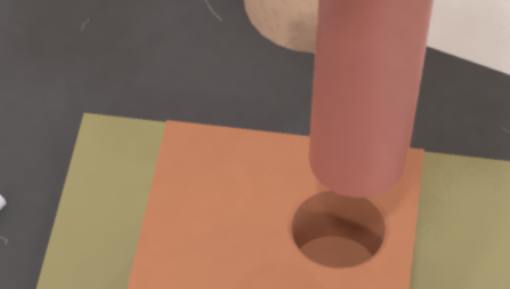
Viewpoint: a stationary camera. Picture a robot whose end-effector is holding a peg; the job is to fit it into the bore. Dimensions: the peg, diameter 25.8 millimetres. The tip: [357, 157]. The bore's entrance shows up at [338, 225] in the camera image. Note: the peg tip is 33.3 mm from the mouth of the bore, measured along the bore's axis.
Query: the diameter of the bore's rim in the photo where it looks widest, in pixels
94 px

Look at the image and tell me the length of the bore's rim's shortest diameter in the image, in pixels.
77 px

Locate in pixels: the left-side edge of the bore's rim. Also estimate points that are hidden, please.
[291, 221]

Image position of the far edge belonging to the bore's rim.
[342, 187]

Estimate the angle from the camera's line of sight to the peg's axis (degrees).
37°

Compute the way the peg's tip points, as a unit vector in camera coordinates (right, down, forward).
[0.07, 0.52, 0.85]

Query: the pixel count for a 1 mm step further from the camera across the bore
2.9

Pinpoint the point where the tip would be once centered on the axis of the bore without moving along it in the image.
[345, 156]

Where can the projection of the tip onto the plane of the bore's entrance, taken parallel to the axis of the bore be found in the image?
[349, 226]

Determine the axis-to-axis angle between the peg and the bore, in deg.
0°
